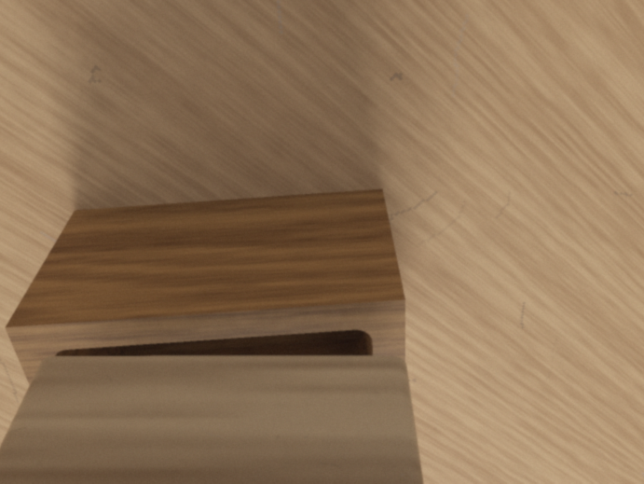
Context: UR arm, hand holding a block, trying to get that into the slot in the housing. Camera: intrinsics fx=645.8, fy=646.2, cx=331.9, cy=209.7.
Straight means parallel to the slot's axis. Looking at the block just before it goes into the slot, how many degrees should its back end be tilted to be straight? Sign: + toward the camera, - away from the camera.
+3°
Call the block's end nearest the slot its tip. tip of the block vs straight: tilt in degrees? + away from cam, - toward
-3°
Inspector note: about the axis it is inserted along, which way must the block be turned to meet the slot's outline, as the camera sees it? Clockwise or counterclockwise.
counterclockwise
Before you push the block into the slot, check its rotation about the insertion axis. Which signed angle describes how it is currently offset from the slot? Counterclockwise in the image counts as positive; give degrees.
-4°
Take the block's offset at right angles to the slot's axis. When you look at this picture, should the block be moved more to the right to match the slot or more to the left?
left
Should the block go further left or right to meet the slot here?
left
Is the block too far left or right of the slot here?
right
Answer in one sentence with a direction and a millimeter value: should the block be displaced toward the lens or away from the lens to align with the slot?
It should be displaced 10.6 mm away from the lens.
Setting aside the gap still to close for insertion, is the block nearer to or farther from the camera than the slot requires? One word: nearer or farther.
nearer
